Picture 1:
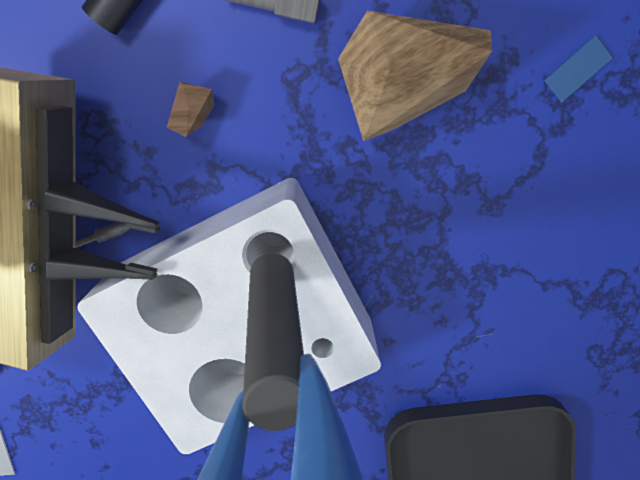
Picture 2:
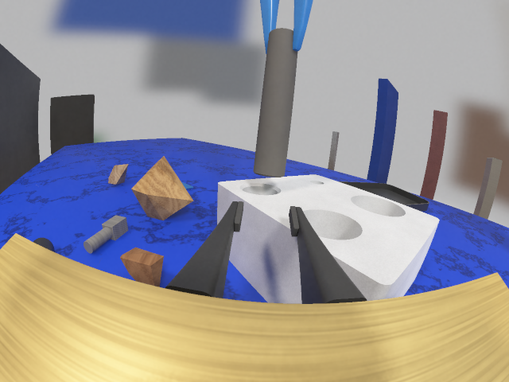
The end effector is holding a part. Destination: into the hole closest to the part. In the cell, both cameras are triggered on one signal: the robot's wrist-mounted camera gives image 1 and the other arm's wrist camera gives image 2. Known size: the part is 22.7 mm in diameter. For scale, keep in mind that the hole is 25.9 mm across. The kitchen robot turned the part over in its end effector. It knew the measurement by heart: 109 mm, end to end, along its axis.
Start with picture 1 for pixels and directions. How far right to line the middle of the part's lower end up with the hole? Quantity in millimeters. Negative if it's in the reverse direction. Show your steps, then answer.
Leading end at (271, 272), hole at (269, 256)
Gap along the axis ≈ 10.2 mm
Pushed straight in, it lands at (273, 265)
Its miss has a component of 4.9 px right
Scale that way ≈ 1.87 px/mm
Offset = 4.9 / 1.87 = 2.6 mm
Final answer: -2.6

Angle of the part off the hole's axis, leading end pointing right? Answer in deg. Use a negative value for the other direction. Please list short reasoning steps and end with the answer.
Leading end at (271, 272)
50 mm back along its center line: (273, 319)
If it were straight, that would be at (263, 315)
The difference has a component of 10.3 px right
At about 2.31 px/mm, that's 10.3 / 2.31 = 4.5 mm
Its tail end leans asin(4.5 / 50) = 5° that way, so its leading end points left
Final answer: -5

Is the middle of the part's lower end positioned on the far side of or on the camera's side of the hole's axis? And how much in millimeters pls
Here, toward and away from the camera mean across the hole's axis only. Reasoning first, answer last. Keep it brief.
Picture 1: leading end at (271, 272), hole at (269, 256)
Picture 2: leading end at (268, 174), hole at (260, 188)
Let g be the gap along the axis, d the offset away from picture 1's camera, and s the offset to the right in picture 1
s ≈ 2.6 mm
In picture 1 it looks 8.1 mm out along the axis: 0.35 g + 0.94 d - 0.01 s = 8.1
In picture 2 it looks 10.5 mm out along the axis: 0.96 g - 0.01 d + 0.28 s = 10.5
Solving: g = 10.2 mm, d = 4.8 mm
Final answer: 4.8 mm to the far side

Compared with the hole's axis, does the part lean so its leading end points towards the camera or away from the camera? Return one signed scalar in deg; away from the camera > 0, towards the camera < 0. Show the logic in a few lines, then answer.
Leading end at (271, 272)
50 mm back along its center line: (273, 319)
If it were straight, that would be at (263, 315)
The difference has a component of 2.2 px away from the camera
At about 2.08 px/mm, that's 2.2 / 2.08 = 1.1 mm
Its tail end leans asin(1.1 / 50) = 1° that way, so its leading end points towards the camera
Final answer: -1
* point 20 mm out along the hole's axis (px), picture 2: (262, 161)
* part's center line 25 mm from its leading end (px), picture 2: (272, 140)
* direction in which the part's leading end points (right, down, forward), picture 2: [-0.11, 0.97, 0.21]
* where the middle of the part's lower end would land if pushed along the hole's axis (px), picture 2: (267, 188)

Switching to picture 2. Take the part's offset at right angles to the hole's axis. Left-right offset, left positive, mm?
-4.9 mm

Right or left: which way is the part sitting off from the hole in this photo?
right
